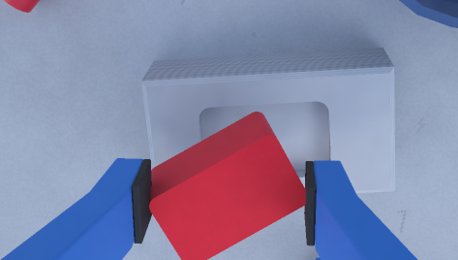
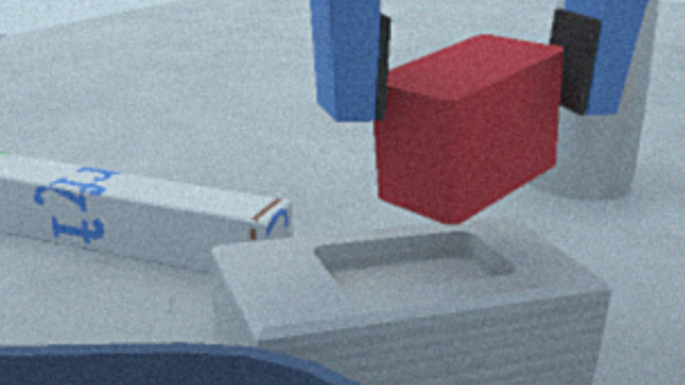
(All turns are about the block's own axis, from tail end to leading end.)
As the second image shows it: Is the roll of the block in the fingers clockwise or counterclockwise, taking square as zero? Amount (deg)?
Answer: counterclockwise, 29°

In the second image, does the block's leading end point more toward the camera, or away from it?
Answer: away

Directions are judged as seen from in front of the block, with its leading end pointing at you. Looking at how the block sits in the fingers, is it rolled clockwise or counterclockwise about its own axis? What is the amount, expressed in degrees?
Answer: clockwise, 29°
